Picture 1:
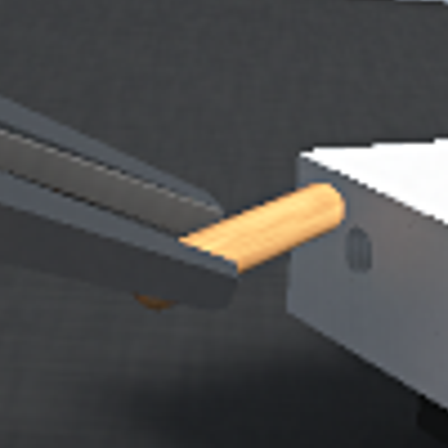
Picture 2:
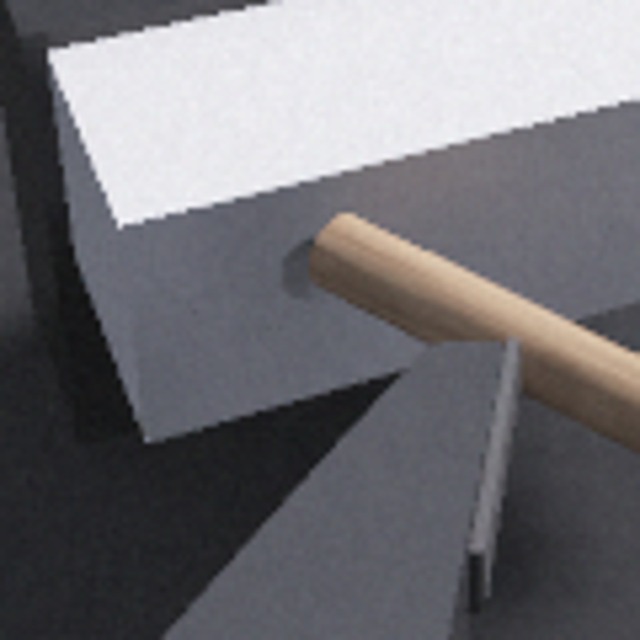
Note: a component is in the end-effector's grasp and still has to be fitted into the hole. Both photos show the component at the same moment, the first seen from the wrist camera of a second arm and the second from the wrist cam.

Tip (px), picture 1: [321, 207]
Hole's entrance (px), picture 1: [358, 251]
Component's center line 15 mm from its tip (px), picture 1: [264, 233]
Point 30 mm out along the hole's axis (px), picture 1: [156, 275]
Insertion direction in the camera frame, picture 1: [0.81, -0.15, 0.56]
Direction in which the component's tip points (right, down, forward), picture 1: [0.43, -0.30, 0.85]
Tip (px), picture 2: [335, 250]
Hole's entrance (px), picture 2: [316, 268]
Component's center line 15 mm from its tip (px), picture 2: [479, 323]
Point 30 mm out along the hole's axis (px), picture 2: [441, 505]
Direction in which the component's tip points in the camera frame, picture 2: [-0.81, -0.30, 0.50]
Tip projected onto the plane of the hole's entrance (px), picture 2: [311, 206]
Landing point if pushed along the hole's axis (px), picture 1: [362, 203]
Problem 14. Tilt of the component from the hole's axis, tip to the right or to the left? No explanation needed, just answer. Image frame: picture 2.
Left
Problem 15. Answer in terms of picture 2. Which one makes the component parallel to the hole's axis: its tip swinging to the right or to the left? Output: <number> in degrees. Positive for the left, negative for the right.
-27
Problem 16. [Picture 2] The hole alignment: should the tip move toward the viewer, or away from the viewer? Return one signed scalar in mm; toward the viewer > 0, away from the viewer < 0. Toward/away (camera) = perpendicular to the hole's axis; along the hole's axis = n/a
-6
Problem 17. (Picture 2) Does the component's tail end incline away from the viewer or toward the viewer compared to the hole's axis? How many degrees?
Away, 10°
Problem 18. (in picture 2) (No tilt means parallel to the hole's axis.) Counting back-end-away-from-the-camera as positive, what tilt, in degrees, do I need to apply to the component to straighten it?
-10 degrees
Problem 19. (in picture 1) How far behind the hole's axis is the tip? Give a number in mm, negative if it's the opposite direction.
-2
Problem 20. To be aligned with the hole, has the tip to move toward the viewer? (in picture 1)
No
